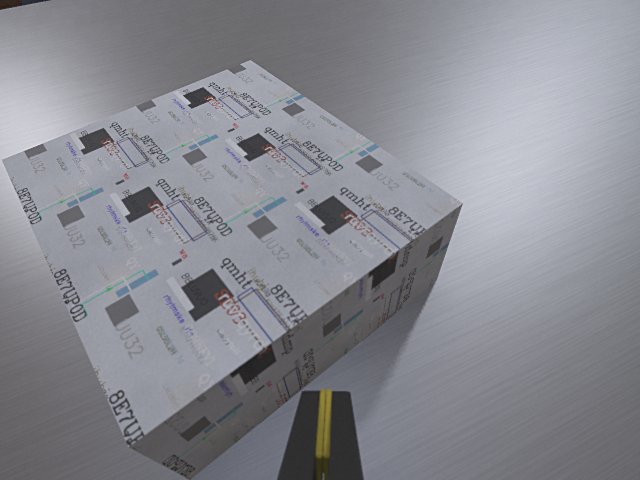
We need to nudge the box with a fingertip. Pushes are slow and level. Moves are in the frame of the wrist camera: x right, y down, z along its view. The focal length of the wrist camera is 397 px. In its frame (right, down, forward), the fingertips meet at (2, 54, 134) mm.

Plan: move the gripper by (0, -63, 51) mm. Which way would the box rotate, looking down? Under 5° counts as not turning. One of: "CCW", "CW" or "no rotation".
CCW

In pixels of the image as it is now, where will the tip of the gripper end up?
(324, 220)

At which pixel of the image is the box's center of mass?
(227, 222)

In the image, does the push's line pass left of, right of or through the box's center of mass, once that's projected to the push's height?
Right of it
